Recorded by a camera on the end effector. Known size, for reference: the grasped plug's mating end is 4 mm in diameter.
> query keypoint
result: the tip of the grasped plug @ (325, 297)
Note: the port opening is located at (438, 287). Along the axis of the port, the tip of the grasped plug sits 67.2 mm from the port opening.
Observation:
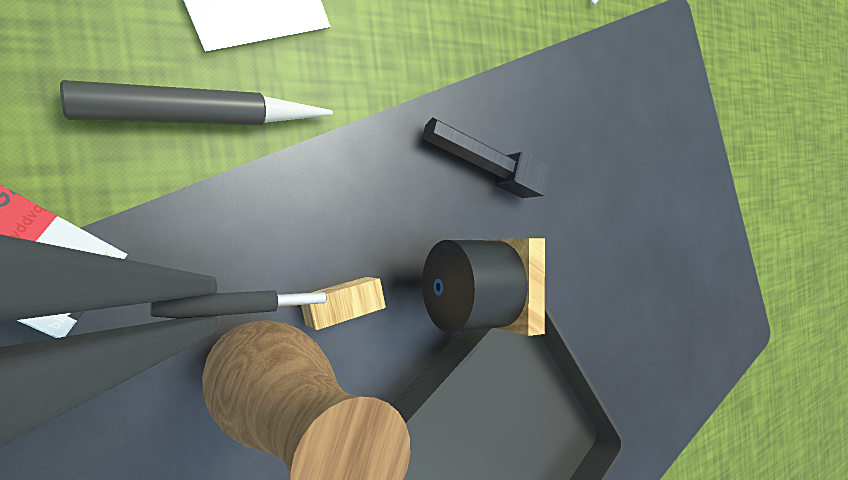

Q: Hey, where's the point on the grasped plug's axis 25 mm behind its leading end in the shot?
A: (253, 302)
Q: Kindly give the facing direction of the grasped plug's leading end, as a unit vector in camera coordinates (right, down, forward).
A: [0.83, 0.01, 0.56]
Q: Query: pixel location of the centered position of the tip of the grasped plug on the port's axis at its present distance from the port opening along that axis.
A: (300, 293)
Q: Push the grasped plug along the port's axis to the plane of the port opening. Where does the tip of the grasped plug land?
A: (475, 289)
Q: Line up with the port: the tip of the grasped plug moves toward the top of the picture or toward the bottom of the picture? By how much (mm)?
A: 1.9 mm up
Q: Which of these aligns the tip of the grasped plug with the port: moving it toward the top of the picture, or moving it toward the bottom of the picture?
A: Up
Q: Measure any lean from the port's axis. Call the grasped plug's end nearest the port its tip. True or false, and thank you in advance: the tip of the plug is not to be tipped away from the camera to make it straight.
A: True
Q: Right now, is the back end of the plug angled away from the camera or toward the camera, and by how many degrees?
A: Toward the camera, 2 degrees
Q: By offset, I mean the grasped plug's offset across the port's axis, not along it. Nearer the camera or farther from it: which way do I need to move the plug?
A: Farther from it.
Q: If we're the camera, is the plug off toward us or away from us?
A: toward us
